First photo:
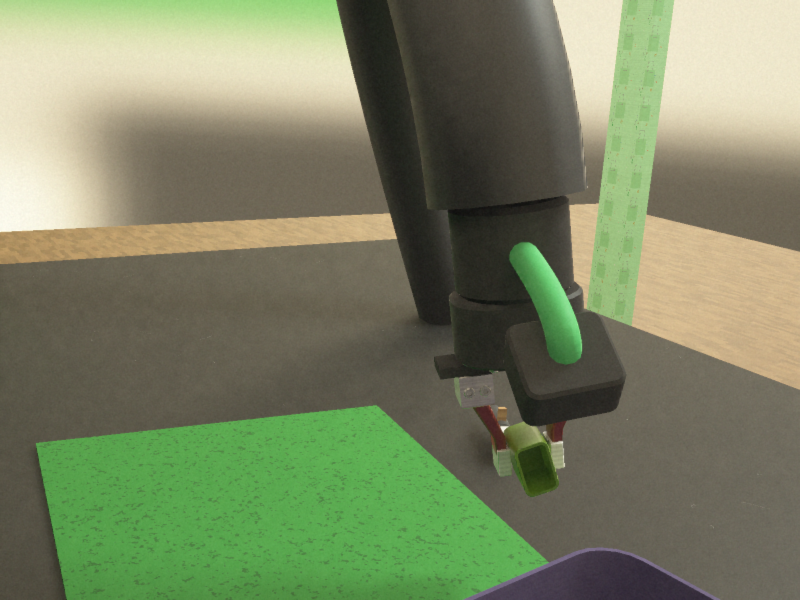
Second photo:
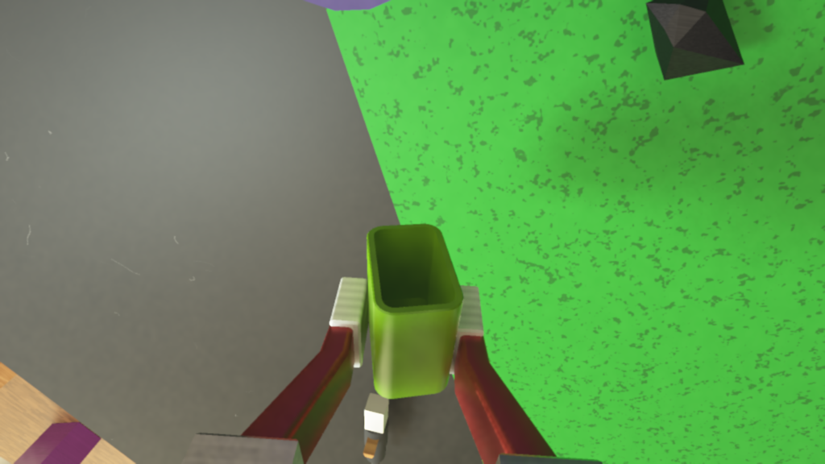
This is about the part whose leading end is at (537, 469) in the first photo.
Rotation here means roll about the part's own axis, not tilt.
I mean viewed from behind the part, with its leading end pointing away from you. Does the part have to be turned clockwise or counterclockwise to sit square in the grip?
counterclockwise
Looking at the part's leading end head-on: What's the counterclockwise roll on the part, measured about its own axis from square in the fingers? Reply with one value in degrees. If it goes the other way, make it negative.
+11
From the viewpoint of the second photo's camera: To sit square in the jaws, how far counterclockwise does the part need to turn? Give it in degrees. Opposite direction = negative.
-11
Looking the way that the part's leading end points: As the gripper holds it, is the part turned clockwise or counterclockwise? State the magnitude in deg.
11 degrees clockwise
